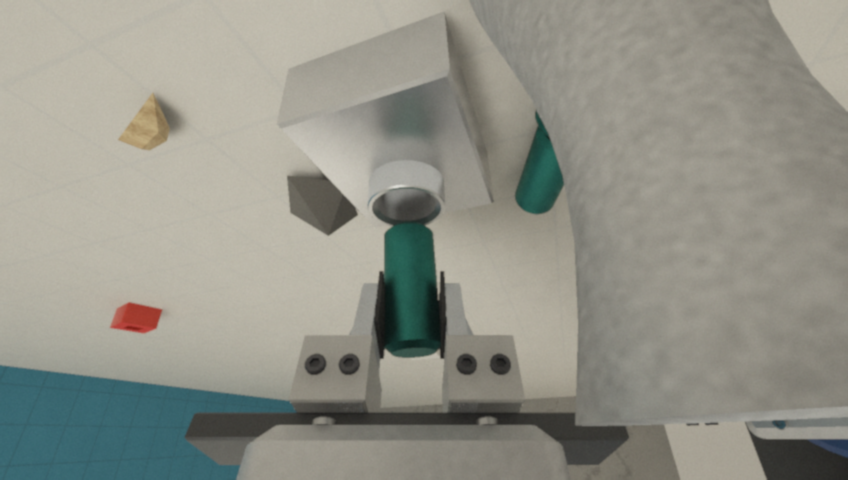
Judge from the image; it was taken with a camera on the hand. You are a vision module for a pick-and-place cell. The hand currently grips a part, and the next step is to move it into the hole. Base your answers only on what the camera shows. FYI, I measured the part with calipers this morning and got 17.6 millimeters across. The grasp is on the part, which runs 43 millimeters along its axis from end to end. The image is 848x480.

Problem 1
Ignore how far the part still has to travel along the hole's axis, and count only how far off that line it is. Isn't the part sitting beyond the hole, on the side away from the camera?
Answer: Yes
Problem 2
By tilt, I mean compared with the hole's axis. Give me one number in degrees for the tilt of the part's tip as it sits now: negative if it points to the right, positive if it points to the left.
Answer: +2°
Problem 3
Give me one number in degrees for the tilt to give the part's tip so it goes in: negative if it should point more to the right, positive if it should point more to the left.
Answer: -2°
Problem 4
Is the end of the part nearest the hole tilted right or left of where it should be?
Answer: left
